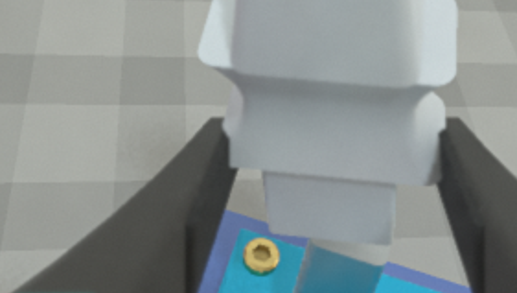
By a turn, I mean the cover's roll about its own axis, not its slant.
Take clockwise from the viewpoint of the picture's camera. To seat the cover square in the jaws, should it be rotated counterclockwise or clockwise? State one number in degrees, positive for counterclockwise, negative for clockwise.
7
